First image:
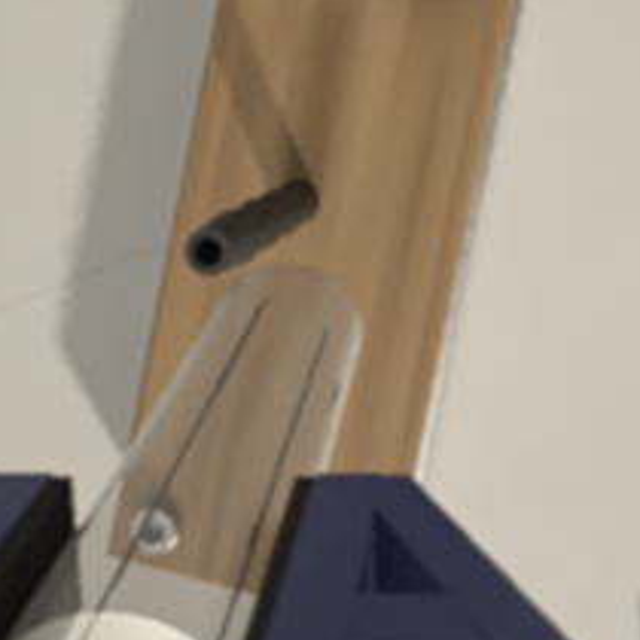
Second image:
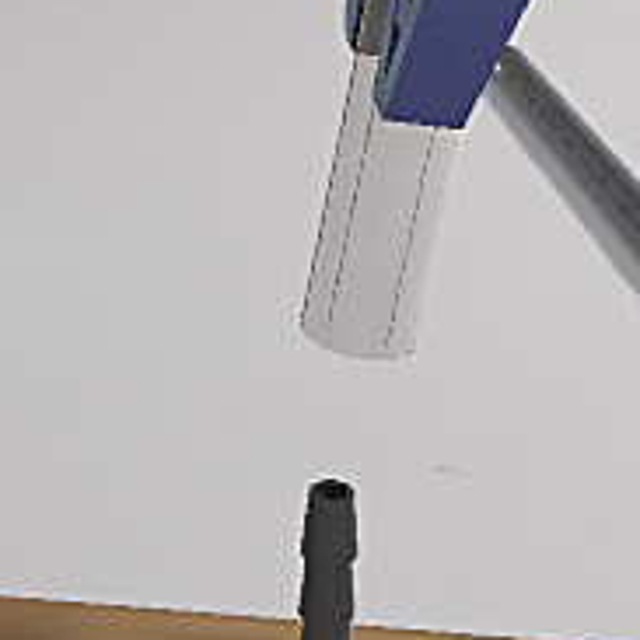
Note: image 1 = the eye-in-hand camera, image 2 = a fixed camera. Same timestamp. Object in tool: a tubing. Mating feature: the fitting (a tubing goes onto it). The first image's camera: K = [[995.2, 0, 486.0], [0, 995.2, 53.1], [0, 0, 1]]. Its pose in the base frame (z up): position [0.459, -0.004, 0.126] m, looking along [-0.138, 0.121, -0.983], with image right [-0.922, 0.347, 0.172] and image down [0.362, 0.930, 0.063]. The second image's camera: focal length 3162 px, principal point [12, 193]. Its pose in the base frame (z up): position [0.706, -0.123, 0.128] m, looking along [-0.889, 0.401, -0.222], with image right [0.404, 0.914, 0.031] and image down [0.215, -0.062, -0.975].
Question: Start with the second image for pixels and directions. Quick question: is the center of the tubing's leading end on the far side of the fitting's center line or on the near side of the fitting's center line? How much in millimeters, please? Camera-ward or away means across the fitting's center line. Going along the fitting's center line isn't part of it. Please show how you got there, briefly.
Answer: The second image: leading end at [357, 336], fitting at [331, 492]
The first image: leading end at [289, 329], fitting at [207, 252]
Let g be the gap along the axis, d the offset away from the second image's camera, and s the offset to the right in the second image
s ≈ 1.6 mm
In the second image it looks 14.1 mm out along the axis: 0.83 g + 0.55 d = 14.1
In the first image it looks -2.4 mm out along the axis: 0.4 g - 0.71 d + 0.57 s = -2.4
Solving: g = 10.1 mm, d = 10.4 mm
Final answer: 10.4 mm to the far side
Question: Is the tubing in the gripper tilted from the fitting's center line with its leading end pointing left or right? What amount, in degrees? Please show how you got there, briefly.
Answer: Leading end at [357, 336]
20 mm back along its center line: [401, 130]
If it were straight, that would be at [366, 137]
The difference has a component of 34.4 px right
At about 11.56 px/mm, that's 34.4 / 11.56 = 3.0 mm
Its rear end leans asin(3.0 / 20) = 9° that way, so its leading end points left
Final answer: 9 degrees left
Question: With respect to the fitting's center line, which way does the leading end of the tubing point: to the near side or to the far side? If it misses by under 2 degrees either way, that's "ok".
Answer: Near side
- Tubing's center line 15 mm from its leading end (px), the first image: [238, 445]
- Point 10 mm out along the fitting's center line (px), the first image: [157, 280]
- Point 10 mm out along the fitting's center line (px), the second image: [335, 396]
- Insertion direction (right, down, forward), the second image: [0.01, 0.88, 0.47]
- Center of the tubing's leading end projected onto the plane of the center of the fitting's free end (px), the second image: [352, 430]
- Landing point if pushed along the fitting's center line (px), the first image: [324, 294]
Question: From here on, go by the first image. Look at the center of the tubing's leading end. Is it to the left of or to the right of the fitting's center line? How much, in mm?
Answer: 10.0 mm right
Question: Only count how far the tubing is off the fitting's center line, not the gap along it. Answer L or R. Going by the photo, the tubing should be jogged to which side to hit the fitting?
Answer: L
